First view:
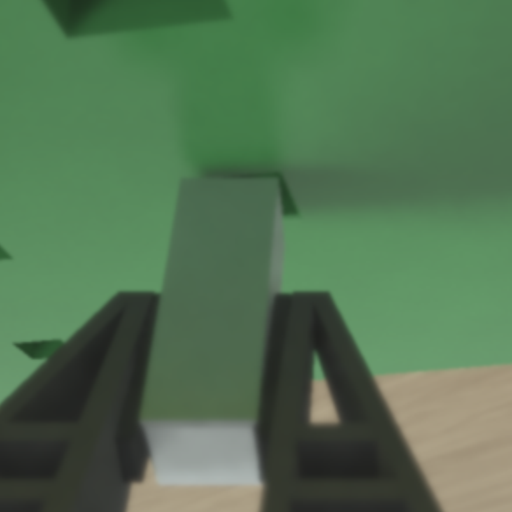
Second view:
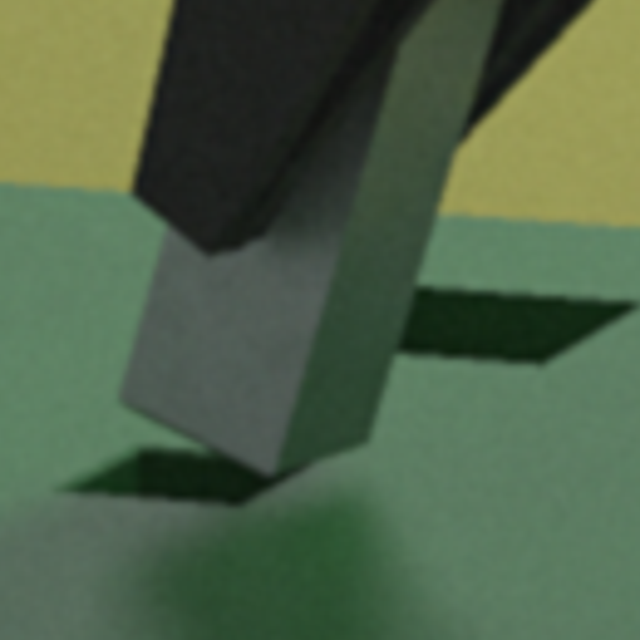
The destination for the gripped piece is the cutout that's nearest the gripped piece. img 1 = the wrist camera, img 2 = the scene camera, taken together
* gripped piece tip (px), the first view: [234, 210]
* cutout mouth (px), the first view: [242, 200]
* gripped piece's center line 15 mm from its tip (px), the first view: [219, 333]
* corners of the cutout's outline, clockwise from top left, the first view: [183, 183], [278, 173], [298, 216], [209, 225]
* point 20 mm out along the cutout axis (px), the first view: [241, 396]
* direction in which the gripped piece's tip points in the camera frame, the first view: [0.00, -0.76, 0.65]
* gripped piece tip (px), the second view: [241, 428]
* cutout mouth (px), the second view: [187, 475]
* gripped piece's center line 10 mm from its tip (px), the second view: [298, 236]
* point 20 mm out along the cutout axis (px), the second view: [175, 61]
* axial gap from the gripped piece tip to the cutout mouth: 2.5 mm
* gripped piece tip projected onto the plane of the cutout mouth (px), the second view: [243, 479]
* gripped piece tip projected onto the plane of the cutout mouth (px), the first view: [234, 186]
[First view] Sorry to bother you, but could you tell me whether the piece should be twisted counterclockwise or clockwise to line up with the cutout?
Counterclockwise
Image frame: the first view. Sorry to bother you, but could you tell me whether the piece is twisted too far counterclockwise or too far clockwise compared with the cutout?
Clockwise
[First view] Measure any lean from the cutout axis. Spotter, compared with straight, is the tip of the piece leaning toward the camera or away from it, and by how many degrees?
Away from the camera, 18°
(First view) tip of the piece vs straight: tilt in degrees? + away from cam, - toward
+18°
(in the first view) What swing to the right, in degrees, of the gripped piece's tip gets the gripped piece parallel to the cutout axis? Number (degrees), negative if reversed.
-4
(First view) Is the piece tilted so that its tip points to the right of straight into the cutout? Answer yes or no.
yes
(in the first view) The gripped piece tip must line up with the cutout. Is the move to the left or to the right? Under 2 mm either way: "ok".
ok
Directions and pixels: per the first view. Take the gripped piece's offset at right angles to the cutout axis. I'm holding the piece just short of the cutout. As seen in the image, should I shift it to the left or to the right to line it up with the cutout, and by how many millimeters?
To the right, 0.8 mm
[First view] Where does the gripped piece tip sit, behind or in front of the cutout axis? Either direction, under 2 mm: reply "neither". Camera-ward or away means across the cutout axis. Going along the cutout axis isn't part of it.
in front
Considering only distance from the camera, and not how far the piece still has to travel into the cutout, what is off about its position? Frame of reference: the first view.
It is too close to the camera
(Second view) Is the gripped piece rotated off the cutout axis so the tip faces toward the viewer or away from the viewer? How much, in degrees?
8° away
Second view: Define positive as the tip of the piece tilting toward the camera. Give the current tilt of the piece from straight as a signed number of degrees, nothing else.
-8
